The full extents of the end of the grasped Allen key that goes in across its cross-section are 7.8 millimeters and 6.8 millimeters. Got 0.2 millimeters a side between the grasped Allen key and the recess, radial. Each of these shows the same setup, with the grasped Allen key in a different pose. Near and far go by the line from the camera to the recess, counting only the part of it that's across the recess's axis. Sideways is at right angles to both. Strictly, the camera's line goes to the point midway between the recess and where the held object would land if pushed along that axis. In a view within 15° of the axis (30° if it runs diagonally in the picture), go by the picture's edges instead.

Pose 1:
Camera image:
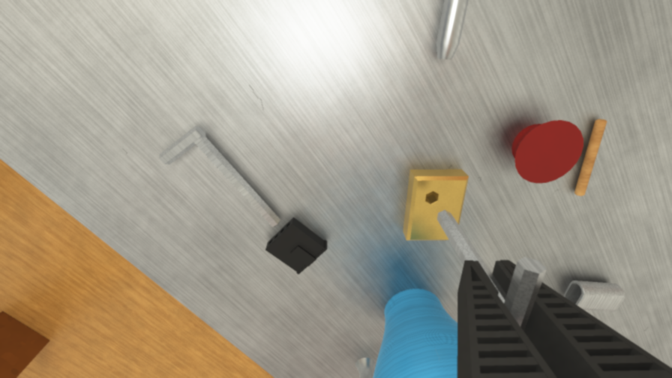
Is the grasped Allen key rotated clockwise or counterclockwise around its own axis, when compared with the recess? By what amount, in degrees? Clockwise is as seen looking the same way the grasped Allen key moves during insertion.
0°
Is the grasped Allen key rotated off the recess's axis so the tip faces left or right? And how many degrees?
0°
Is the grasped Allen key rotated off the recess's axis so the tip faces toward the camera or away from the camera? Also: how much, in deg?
0°
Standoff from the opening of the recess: 2.06 cm

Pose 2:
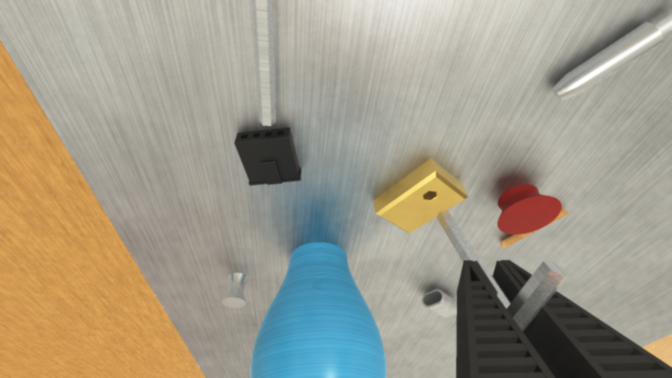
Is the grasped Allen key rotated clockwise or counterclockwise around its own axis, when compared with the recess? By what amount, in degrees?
Counterclockwise, 22°
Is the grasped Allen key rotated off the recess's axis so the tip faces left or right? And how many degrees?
Left, 7°
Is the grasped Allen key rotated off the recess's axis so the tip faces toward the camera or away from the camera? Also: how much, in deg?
Away, 18°
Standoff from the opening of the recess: 1.55 cm

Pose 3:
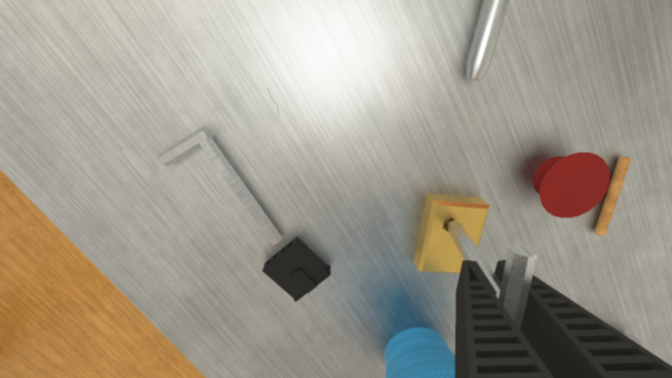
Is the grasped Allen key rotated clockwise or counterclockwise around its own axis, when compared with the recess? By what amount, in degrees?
Counterclockwise, 5°
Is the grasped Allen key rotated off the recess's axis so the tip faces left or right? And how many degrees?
Right, 5°
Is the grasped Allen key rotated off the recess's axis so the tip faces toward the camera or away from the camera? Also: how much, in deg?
Away, 6°
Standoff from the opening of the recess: 0.29 cm

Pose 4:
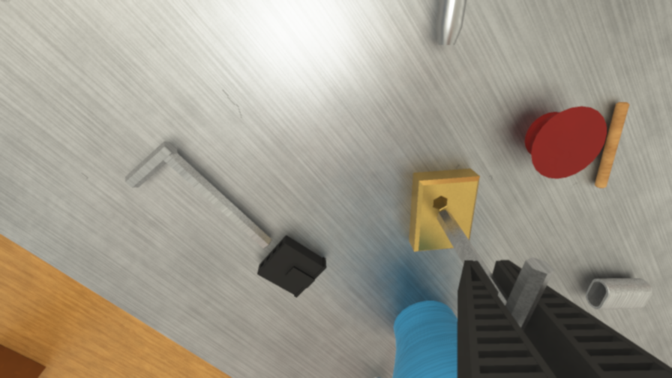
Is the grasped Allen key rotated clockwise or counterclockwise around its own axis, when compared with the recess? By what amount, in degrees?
Clockwise, 9°
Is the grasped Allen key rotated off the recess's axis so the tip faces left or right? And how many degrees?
Right, 2°
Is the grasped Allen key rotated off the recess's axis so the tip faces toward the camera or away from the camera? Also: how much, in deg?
Away, 2°
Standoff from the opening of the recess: 0.06 cm

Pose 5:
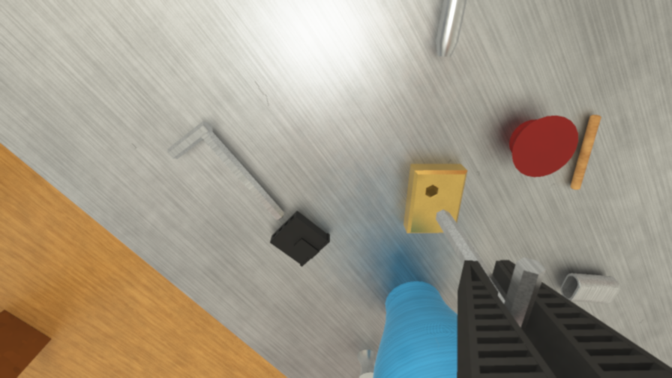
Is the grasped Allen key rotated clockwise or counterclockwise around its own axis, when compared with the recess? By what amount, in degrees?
Counterclockwise, 1°
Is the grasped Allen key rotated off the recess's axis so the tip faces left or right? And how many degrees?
0°
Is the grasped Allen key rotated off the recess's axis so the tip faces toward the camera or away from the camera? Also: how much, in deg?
Toward, 1°
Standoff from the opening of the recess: 2.75 cm

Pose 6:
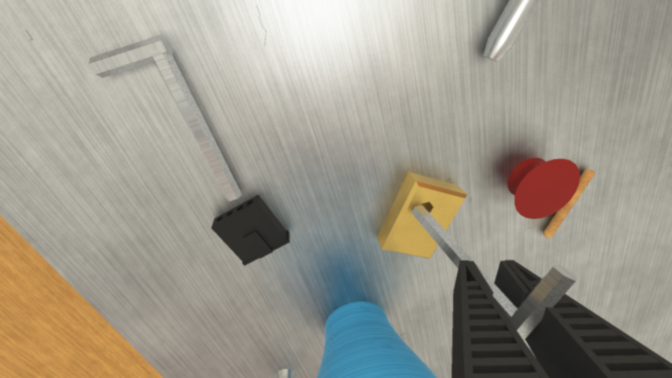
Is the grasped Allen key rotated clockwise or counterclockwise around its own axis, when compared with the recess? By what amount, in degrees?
Clockwise, 1°
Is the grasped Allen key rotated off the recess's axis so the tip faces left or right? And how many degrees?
Left, 5°
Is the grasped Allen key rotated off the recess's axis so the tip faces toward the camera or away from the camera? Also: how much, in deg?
Toward, 7°
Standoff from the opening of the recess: 0.06 cm

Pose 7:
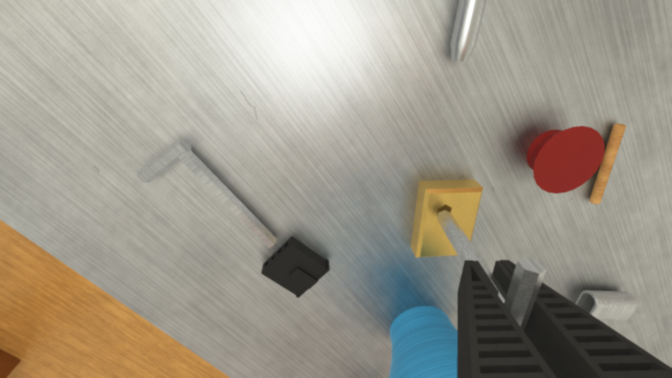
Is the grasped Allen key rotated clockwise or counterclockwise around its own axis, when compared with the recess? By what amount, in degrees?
0°
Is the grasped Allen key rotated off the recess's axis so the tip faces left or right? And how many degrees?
Right, 3°
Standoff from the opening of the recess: 0.35 cm

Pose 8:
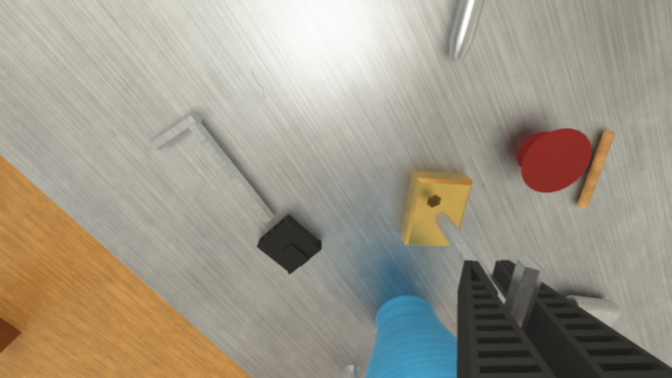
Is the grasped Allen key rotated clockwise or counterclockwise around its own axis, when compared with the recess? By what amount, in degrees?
Counterclockwise, 4°
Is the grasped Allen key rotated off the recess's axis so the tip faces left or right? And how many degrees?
Left, 1°
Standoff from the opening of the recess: 1.38 cm
